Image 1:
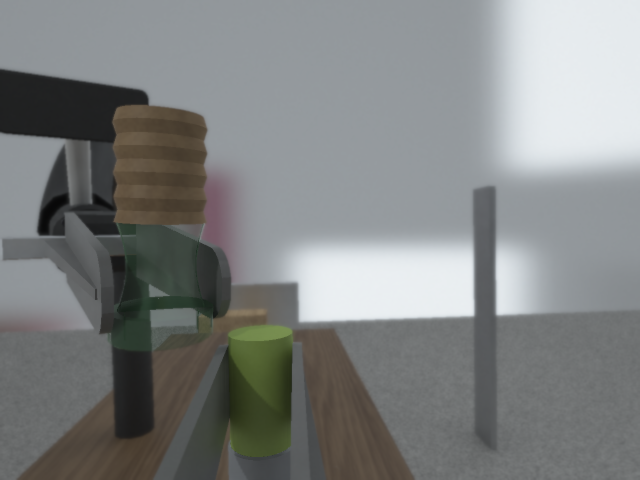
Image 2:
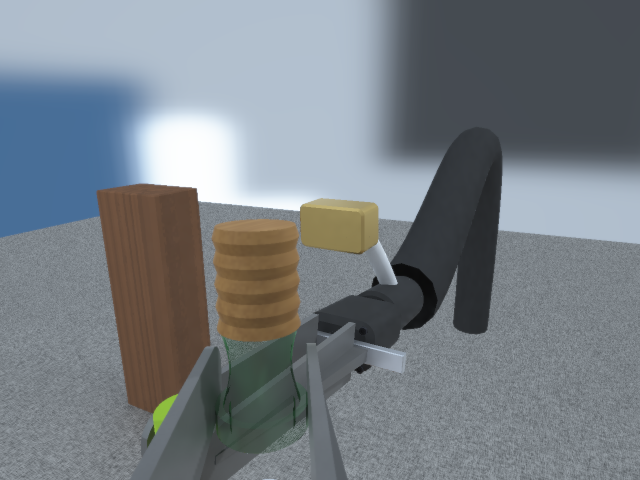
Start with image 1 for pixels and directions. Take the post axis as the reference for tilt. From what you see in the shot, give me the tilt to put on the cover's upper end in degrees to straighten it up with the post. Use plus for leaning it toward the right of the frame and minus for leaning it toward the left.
-1.7°

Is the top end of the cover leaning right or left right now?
Right

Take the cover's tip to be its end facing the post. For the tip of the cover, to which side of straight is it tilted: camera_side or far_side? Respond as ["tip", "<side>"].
["tip", "far_side"]

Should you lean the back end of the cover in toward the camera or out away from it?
away

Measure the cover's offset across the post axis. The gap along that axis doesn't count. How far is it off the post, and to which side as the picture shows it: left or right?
29.0 mm to the left

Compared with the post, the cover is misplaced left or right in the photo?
Left
